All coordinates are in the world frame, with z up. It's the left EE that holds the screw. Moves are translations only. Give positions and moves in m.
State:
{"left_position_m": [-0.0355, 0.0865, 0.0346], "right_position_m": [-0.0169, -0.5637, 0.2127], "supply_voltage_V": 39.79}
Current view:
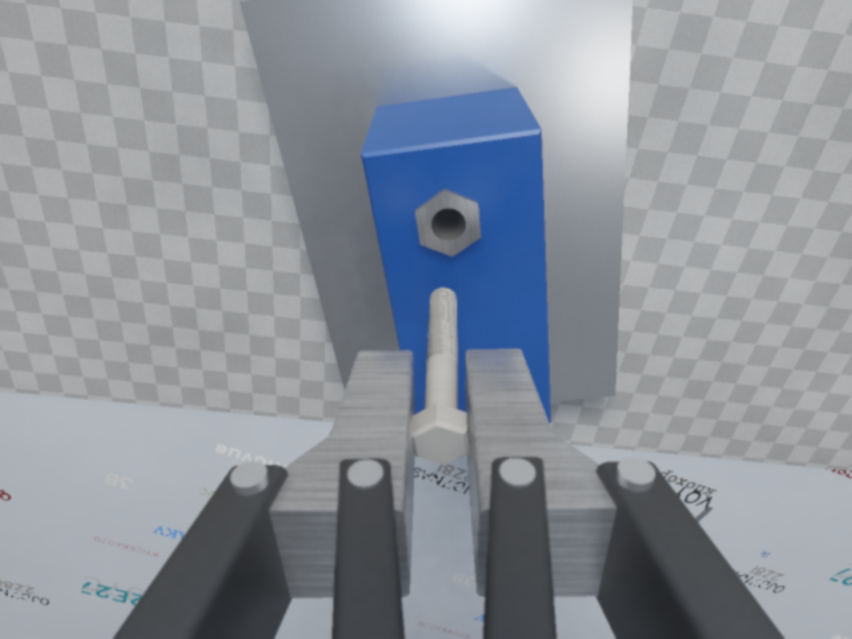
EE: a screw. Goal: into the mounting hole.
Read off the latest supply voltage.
39.79 V
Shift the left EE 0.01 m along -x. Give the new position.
[-0.0455, 0.0865, 0.0346]
